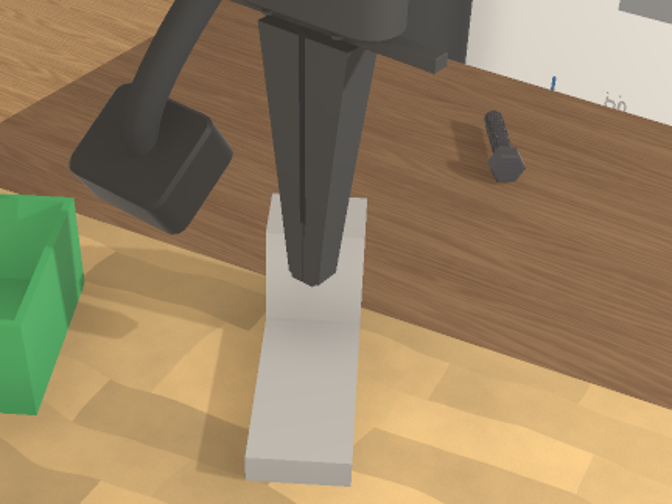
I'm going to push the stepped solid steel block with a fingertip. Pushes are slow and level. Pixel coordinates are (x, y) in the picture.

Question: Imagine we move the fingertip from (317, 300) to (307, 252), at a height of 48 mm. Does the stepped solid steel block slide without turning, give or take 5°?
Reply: Yes.
